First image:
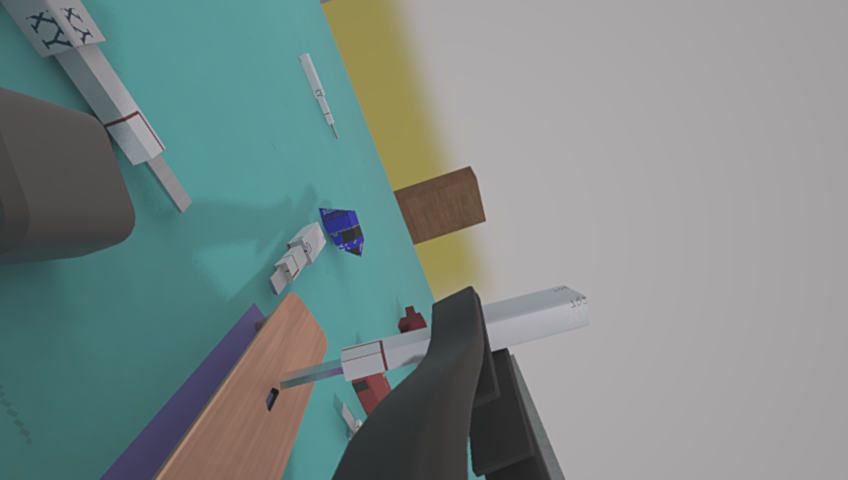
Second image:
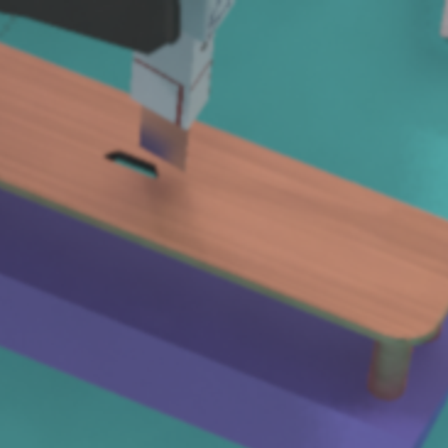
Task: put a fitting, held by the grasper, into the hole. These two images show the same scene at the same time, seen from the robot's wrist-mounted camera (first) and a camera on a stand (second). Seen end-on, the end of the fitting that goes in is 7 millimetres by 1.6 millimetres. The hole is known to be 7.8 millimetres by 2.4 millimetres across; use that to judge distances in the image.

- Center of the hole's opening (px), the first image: [272, 397]
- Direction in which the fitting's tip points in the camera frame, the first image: [-0.97, 0.22, -0.13]
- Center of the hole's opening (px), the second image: [133, 162]

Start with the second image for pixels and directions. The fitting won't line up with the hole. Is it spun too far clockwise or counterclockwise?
It's spun 4° too far clockwise.

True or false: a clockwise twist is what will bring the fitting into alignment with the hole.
False
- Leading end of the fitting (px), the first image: [282, 380]

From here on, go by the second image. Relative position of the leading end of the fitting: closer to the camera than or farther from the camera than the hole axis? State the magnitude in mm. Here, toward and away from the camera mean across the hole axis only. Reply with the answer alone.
Closer, 0.5 mm
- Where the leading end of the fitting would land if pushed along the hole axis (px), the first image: [274, 384]
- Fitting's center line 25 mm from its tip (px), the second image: [172, 58]
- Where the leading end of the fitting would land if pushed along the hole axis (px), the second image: [163, 168]

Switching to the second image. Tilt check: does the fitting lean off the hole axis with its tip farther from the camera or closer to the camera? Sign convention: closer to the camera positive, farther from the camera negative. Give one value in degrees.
-20
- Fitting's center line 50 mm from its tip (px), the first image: [479, 329]
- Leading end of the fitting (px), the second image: [164, 155]

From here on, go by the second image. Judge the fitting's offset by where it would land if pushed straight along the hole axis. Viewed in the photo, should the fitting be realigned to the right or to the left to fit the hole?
Left
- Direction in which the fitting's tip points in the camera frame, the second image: [-0.10, 0.26, 0.96]
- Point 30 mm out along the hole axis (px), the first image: [383, 338]

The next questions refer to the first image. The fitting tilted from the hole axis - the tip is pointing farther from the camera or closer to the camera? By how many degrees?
Closer, 14 deg

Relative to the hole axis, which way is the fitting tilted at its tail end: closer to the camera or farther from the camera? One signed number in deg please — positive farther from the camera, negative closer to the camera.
14
